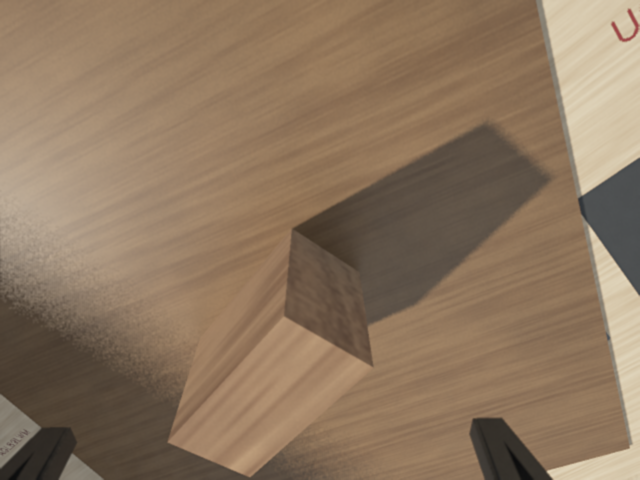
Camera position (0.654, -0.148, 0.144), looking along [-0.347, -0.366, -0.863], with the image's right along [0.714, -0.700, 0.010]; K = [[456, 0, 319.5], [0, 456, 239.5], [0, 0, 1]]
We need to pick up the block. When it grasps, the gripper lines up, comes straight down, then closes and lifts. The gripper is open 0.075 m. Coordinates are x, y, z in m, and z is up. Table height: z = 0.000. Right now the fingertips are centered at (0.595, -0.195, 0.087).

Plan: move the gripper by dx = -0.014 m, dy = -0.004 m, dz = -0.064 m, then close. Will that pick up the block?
No

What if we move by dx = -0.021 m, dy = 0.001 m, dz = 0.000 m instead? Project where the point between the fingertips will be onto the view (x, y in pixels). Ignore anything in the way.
(200, 474)

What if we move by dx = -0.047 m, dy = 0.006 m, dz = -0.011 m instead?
(124, 471)

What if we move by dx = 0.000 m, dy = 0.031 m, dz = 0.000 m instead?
(134, 344)

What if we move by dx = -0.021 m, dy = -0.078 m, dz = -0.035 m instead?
(409, 475)
